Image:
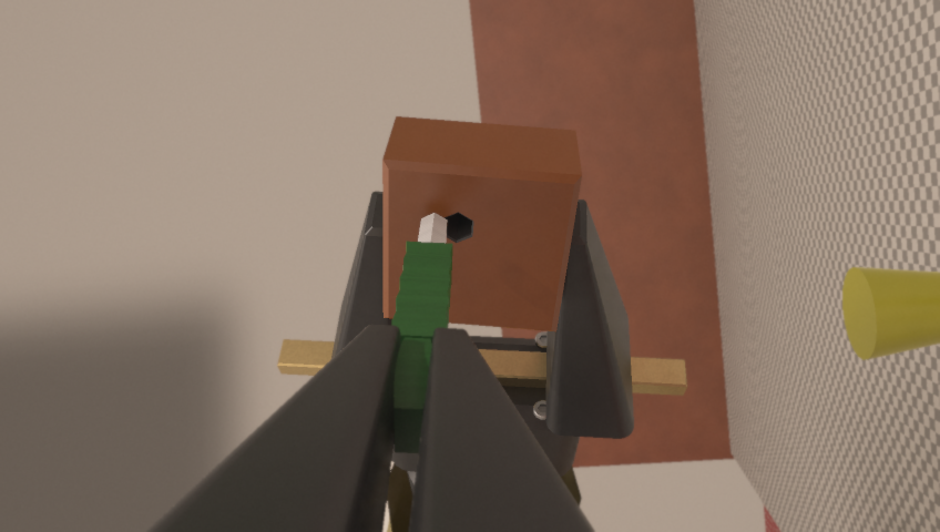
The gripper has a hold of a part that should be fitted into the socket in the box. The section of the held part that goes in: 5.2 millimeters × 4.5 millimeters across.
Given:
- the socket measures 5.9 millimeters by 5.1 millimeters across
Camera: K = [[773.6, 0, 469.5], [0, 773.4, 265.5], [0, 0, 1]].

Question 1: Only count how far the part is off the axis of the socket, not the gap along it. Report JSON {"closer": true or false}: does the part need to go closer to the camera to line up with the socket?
{"closer": false}
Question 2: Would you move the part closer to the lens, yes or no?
No
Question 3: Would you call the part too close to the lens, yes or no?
Yes
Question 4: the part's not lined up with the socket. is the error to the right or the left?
to the left
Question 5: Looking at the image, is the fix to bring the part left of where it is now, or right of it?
The fix is to bring it right.
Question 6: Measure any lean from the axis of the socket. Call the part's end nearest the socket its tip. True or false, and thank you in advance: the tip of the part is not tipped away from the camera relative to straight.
False
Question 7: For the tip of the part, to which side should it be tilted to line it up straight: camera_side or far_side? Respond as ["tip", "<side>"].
["tip", "camera_side"]
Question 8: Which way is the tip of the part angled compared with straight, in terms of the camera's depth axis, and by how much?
Away from the camera, 5.5°
